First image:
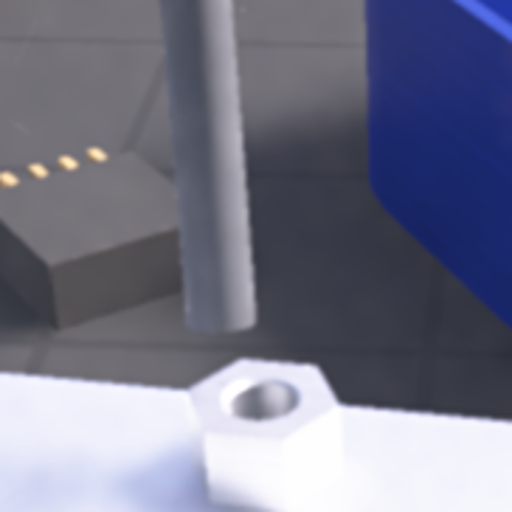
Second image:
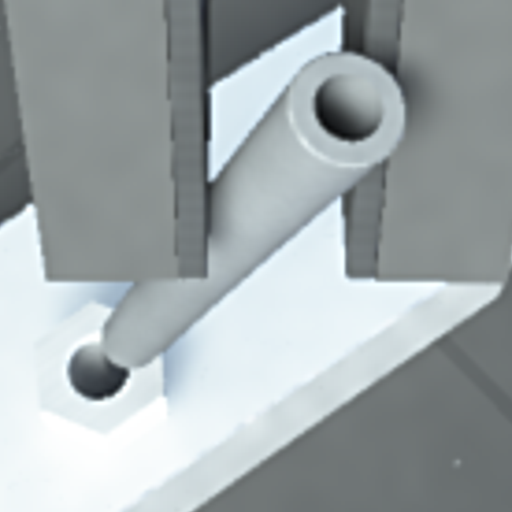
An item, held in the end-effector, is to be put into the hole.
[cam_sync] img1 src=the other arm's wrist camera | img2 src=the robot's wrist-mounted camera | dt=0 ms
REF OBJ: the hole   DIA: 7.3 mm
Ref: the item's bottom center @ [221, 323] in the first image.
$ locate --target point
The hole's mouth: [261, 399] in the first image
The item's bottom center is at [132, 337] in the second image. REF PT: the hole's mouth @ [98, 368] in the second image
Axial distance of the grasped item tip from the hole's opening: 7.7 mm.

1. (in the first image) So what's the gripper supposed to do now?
Swing the item's tail end 15° closer to the camera, pivoting on its bottom. Move the item 3.6 mm right and 2.8 mm closer to the camera. Then slide it straight in.
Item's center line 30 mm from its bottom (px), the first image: [197, 25]
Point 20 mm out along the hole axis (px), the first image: [250, 227]
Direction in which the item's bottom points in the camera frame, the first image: [0.04, 0.94, 0.32]
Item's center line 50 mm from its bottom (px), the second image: [225, 237]
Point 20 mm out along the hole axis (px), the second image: [80, 312]
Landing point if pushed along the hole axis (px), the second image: [137, 358]
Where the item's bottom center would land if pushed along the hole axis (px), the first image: [226, 387]
